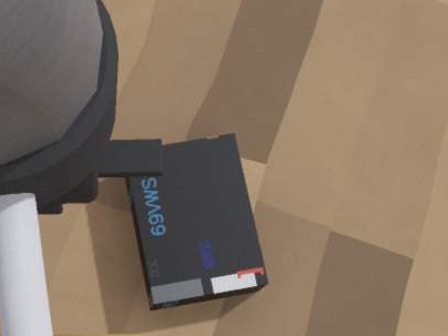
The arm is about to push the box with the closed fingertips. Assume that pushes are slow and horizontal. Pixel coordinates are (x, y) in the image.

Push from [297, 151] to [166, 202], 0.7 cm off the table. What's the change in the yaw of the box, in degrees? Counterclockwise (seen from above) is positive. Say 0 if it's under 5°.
42
